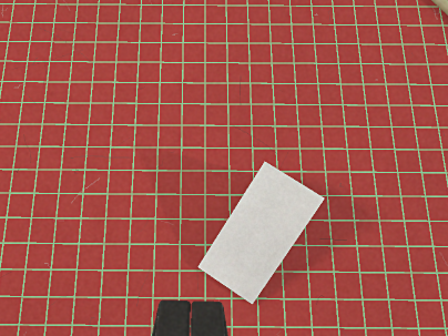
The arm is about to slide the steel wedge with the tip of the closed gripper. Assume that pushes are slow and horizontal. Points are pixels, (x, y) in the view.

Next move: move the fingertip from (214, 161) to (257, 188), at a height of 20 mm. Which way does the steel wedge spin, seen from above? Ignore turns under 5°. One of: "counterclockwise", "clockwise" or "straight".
clockwise
